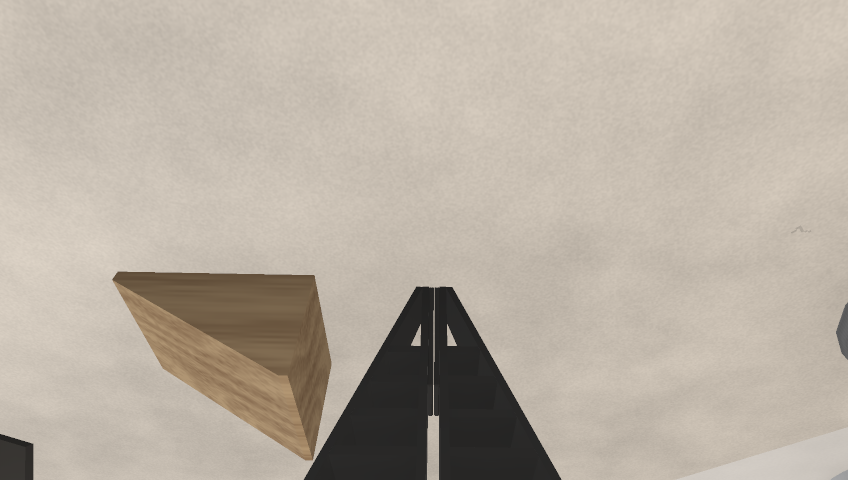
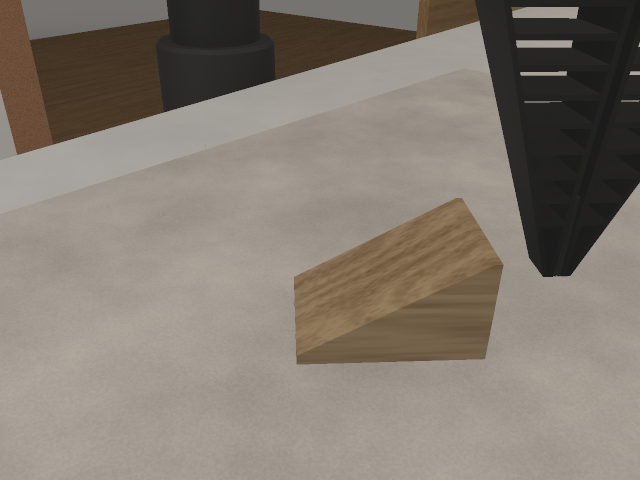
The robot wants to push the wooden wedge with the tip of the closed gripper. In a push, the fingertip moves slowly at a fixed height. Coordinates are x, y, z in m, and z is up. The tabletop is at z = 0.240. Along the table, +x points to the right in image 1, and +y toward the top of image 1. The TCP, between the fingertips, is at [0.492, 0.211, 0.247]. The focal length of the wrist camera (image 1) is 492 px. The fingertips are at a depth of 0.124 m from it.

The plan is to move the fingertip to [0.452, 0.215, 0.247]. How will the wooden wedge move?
It slides, and turns counterclockwise by about 35° (seen from above).
